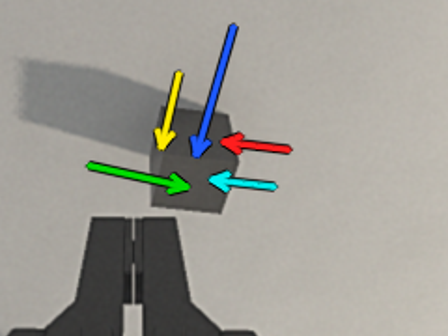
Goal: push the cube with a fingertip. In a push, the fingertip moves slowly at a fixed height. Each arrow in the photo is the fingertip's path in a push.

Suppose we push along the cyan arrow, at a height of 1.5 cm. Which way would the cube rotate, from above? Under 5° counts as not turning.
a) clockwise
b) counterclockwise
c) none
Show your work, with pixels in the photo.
The push goes from (273, 186) to (212, 179).
In the photo, it goes mostly left.
The center of mass is at (190, 159). Projected to the push's height, it's at (191, 164).
The push's line passes below the center of mass.
Pushing left, below the center of mass, turns it clockwise.
Answer: a
